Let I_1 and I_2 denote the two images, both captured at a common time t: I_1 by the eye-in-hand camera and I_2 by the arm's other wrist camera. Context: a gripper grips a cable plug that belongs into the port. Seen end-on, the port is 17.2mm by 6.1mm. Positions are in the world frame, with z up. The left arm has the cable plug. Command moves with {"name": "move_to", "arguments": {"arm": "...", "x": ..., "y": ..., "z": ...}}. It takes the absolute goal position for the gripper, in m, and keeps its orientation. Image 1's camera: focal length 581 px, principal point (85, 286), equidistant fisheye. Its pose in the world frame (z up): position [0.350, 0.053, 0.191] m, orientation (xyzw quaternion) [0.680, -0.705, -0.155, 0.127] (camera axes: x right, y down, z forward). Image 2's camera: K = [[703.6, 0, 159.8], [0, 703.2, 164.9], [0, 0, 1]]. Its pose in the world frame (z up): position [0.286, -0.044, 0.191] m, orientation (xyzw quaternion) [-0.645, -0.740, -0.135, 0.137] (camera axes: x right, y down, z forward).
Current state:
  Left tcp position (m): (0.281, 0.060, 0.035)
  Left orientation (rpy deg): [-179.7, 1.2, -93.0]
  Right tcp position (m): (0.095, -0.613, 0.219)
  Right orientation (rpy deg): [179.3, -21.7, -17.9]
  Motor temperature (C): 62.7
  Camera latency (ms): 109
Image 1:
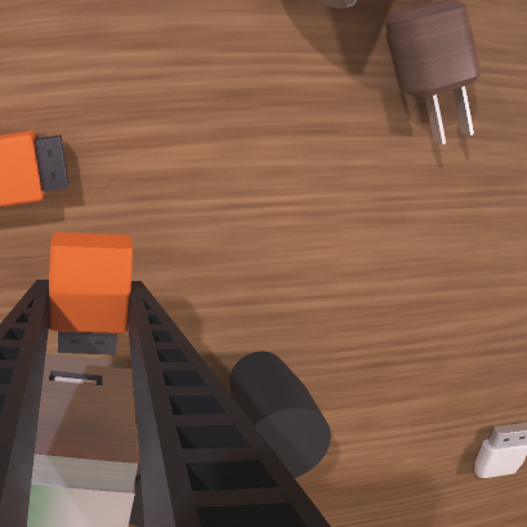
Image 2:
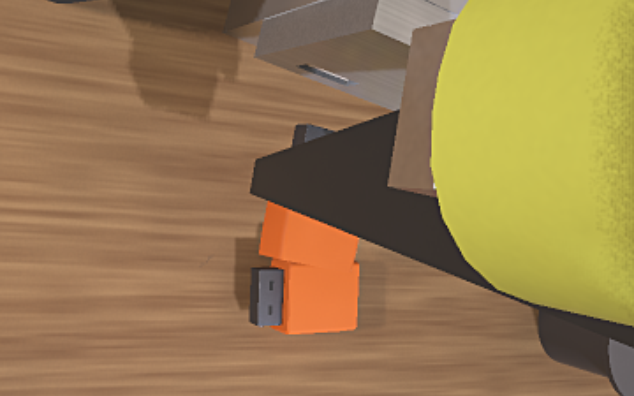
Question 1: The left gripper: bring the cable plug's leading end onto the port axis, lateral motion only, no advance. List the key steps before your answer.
Now at (0.281, 0.060, 0.035)
Move by (0.000, 0.002, -0.010)
x: 0.281 + 0.000 = 0.281
y: 0.060 + 0.002 = 0.062
z: 0.035 - 0.010 = 0.025
=> {"name": "move_to", "arguments": {"arm": "left", "x": 0.281, "y": 0.062, "z": 0.025}}
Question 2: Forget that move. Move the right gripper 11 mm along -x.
{"name": "move_to", "arguments": {"arm": "right", "x": 0.084, "y": -0.613, "z": 0.219}}
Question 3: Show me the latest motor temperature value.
62.7 C
